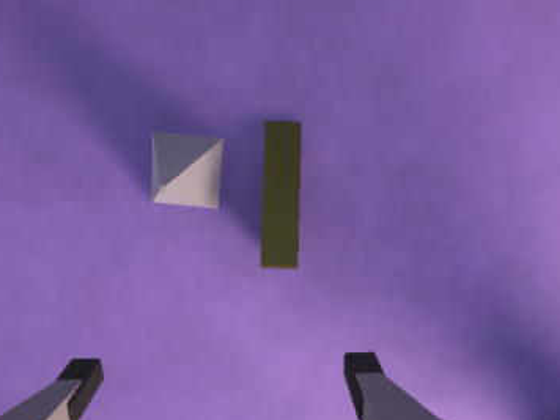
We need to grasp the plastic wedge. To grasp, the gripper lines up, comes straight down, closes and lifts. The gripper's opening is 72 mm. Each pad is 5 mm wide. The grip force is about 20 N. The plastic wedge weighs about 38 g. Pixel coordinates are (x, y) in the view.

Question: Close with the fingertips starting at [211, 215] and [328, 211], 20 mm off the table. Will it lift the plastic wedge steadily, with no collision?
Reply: Yes
